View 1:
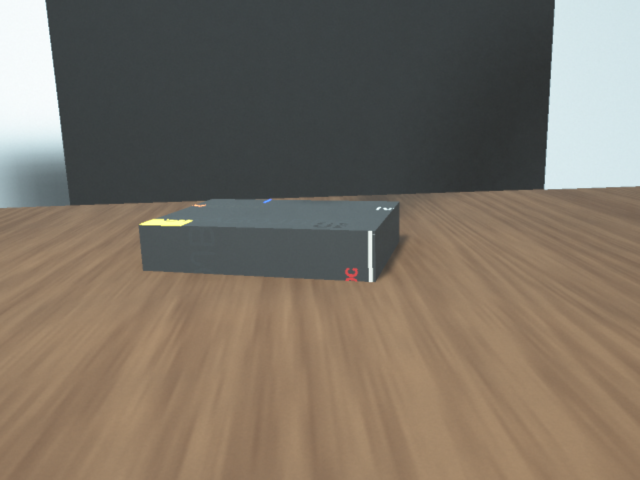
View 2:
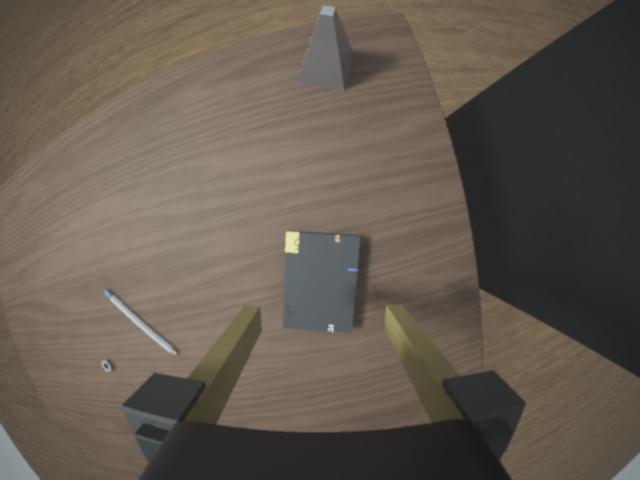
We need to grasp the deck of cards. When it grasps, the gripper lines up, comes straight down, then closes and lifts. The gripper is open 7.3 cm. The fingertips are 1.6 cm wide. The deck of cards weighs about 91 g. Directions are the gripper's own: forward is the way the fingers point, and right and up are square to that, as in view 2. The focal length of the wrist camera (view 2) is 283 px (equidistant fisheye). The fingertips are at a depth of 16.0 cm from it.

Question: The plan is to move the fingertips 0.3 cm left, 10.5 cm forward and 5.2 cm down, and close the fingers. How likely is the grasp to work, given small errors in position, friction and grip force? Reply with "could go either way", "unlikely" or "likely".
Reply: could go either way

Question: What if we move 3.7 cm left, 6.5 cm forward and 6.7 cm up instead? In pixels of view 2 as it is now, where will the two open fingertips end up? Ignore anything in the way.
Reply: [230, 206] and [321, 204]

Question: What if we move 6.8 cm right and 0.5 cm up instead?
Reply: [376, 309] and [484, 301]

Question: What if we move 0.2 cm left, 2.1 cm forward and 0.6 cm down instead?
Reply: [265, 314] and [375, 314]

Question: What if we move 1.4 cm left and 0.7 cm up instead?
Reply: [237, 306] and [362, 307]
